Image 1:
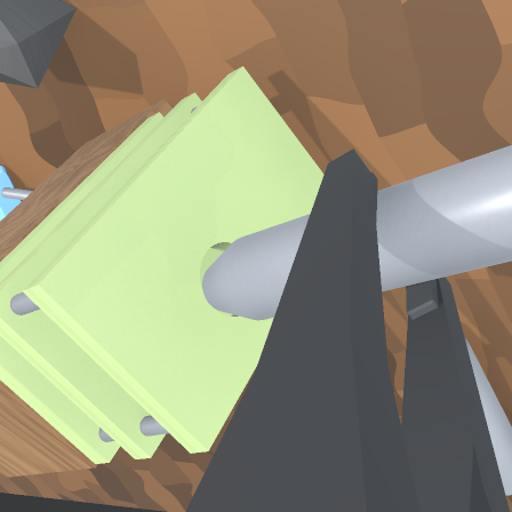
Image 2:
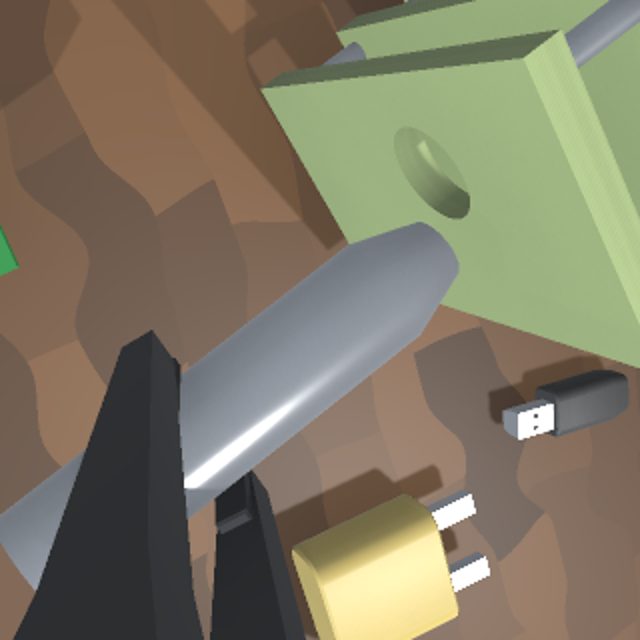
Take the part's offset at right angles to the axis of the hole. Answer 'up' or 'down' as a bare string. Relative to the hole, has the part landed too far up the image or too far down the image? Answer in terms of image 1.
down
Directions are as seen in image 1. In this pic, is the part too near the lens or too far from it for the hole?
Too near
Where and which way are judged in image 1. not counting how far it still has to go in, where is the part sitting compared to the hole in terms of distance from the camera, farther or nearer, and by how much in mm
nearer, 14.1 mm
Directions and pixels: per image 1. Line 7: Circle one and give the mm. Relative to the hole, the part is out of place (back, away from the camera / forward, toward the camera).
Forward, toward the camera, 14.1 mm
